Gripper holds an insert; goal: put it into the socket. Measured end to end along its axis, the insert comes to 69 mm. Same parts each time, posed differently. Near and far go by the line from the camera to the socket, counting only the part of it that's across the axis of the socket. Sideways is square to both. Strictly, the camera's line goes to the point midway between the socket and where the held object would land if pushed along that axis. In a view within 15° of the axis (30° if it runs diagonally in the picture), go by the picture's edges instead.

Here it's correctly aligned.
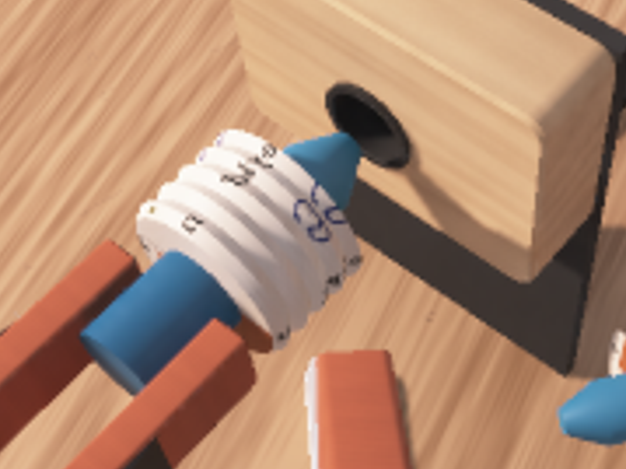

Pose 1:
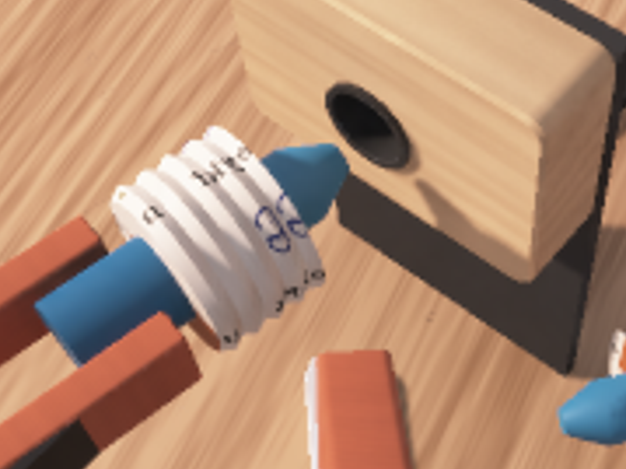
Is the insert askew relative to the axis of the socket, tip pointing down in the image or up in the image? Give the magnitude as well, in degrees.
down, 9°
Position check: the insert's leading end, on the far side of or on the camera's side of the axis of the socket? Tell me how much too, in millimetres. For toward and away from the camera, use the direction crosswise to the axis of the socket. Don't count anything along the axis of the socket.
camera's side, 0.1 mm
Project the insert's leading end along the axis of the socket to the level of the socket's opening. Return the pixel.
[366, 130]
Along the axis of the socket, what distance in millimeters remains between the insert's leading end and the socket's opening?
9.1 mm

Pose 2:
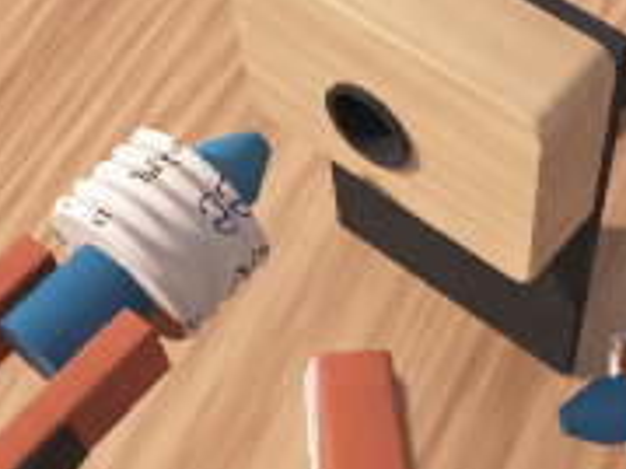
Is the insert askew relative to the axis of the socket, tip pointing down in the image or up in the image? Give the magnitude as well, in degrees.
up, 1°
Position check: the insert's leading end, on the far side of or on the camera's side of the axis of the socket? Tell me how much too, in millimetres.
far side, 19.5 mm
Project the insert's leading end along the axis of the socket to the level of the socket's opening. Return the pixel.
[294, 108]
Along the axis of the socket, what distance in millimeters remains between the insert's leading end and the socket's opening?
12.0 mm

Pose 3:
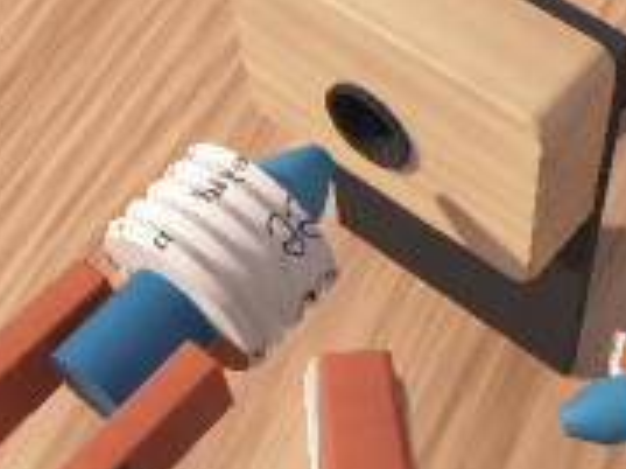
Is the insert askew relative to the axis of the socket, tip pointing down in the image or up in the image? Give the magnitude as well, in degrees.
up, 1°
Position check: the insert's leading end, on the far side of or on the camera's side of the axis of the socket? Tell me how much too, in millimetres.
camera's side, 2.4 mm
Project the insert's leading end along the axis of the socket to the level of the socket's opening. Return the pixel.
[361, 118]
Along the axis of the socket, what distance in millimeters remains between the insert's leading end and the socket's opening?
12.9 mm

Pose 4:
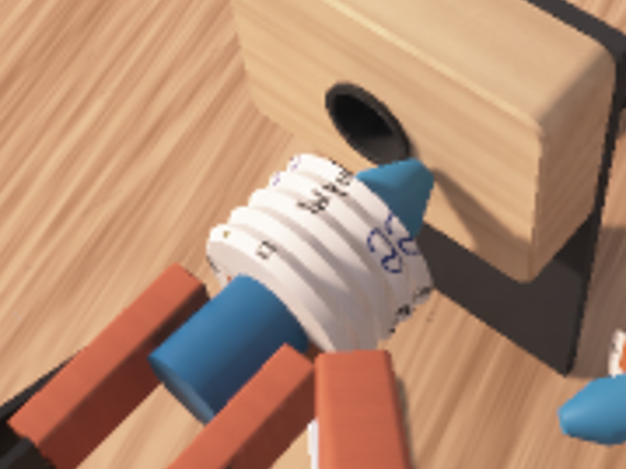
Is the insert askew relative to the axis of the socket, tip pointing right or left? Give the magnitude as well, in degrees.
right, 2°
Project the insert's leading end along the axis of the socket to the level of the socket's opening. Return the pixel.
[424, 169]
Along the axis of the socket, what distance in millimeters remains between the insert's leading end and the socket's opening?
0.9 mm

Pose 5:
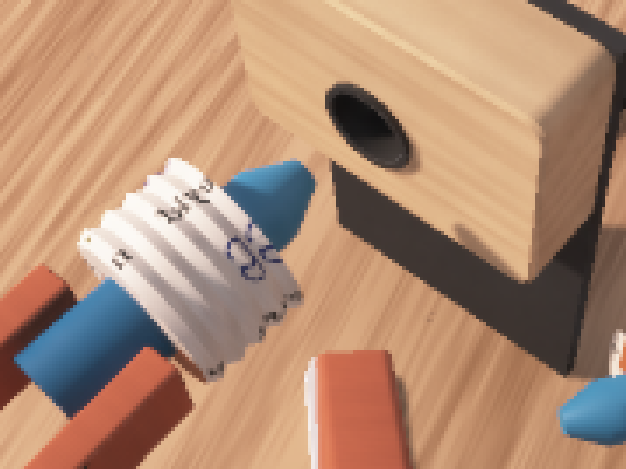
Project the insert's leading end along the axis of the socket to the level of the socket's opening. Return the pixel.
[357, 121]
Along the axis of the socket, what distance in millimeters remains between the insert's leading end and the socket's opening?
17.3 mm
